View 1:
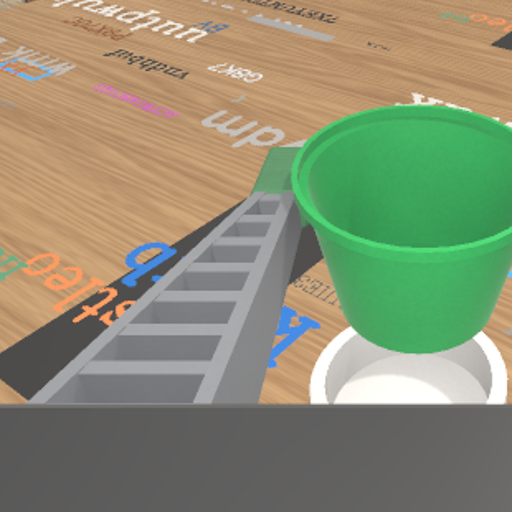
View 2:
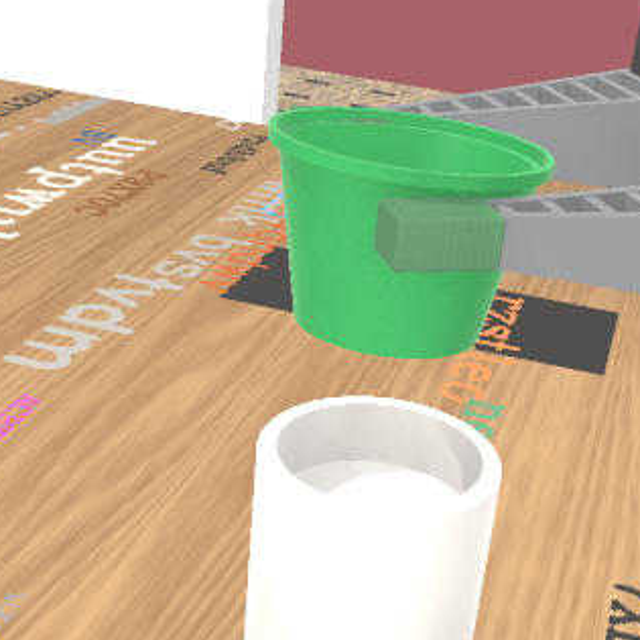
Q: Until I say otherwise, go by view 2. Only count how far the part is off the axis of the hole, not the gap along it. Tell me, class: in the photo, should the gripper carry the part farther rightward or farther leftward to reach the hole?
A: It should carry it farther rightward.

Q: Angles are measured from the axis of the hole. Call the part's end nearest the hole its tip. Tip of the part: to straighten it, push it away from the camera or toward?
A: Away

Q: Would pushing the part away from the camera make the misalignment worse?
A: Yes

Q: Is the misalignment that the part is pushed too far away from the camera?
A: Yes

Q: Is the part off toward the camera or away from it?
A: away
